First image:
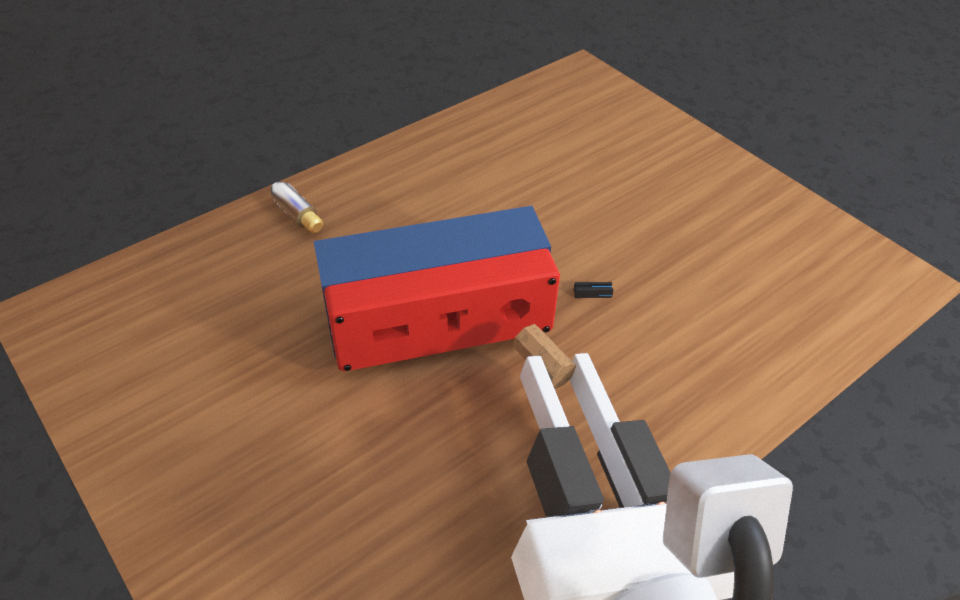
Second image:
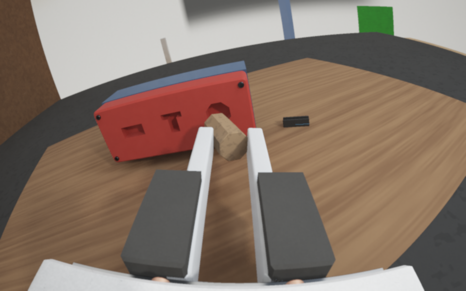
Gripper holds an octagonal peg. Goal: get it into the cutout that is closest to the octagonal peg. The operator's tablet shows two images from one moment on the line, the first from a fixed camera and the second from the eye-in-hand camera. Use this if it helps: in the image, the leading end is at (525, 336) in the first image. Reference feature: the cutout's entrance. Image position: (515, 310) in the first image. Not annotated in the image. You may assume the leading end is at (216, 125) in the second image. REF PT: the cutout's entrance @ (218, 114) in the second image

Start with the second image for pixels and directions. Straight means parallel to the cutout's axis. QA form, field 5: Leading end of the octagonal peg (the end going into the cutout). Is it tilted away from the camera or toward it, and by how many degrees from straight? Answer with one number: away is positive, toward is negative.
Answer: 7°
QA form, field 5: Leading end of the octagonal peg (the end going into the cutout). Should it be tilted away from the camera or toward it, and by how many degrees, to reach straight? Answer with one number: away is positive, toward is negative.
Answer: -7°
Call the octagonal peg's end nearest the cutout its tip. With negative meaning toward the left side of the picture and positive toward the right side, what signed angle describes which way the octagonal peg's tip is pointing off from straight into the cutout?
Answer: -20°
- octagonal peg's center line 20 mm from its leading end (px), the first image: (547, 359)
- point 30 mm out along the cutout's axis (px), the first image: (529, 347)
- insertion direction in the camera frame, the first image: [-0.26, -0.72, 0.65]
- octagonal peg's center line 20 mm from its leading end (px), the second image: (226, 136)
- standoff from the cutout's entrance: 21.5 mm
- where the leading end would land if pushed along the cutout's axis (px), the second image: (218, 113)
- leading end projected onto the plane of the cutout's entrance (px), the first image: (515, 309)
